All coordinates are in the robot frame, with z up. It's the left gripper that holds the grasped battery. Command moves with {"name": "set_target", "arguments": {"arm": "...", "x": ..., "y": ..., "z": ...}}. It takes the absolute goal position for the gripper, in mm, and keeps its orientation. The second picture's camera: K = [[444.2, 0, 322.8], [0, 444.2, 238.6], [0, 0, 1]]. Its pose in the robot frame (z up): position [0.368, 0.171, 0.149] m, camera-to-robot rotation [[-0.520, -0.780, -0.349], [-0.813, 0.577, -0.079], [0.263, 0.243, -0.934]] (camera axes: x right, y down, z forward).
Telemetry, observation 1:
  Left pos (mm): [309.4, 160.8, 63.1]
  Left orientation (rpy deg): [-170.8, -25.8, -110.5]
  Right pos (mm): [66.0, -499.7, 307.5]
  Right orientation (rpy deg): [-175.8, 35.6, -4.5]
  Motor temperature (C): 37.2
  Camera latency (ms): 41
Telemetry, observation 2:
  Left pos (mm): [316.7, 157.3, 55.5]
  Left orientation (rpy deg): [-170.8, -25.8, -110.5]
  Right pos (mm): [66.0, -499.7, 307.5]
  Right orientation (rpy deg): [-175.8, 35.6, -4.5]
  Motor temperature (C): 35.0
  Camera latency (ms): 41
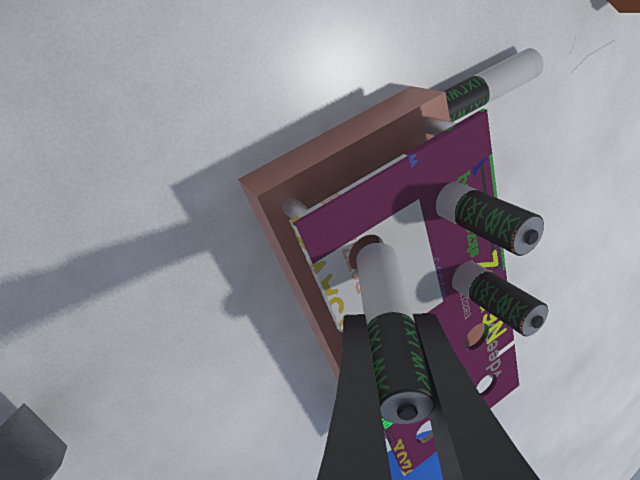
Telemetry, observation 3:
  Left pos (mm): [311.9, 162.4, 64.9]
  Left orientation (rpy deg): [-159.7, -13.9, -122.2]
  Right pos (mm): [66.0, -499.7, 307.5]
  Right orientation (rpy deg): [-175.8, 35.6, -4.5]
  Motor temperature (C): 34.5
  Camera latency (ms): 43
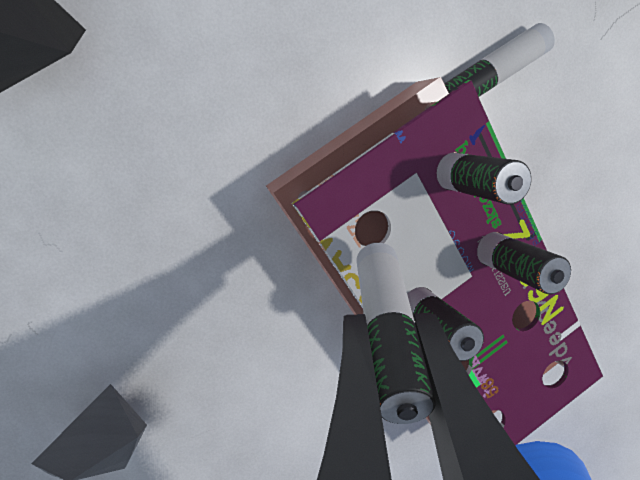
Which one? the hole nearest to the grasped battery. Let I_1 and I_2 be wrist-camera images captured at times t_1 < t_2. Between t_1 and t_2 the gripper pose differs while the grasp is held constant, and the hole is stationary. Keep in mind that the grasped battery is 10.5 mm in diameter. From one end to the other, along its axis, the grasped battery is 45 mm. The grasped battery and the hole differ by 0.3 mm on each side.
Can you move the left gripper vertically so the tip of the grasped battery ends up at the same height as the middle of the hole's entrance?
{"name": "set_target", "arguments": {"arm": "left", "x": 311.9, "y": 162.4, "z": 53.4}}
